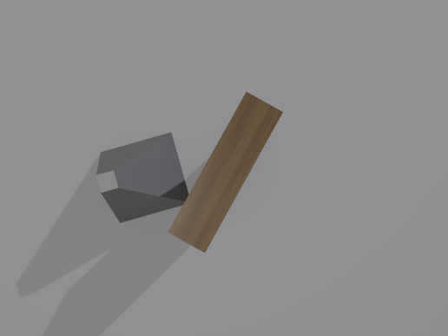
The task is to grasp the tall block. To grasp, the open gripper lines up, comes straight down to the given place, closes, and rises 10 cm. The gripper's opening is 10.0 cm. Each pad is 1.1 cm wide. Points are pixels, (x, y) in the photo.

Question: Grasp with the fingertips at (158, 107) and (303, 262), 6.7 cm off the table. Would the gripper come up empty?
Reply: No.
